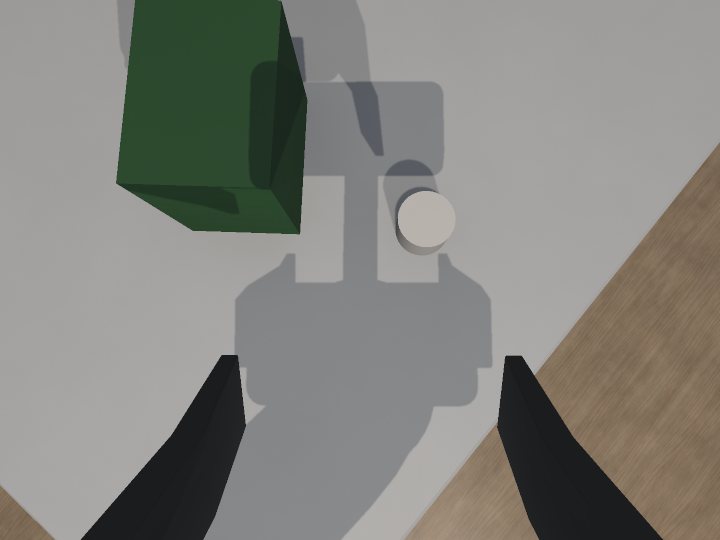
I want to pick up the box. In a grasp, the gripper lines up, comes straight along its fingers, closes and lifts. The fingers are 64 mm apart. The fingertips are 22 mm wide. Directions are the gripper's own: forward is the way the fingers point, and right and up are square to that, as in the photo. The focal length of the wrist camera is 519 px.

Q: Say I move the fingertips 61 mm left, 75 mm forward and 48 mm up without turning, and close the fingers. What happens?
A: It's held firmly, and lifts cleanly.

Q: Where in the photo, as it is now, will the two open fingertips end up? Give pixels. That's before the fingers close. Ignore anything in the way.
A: [105, 148] and [287, 147]

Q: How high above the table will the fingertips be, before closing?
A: 76 mm
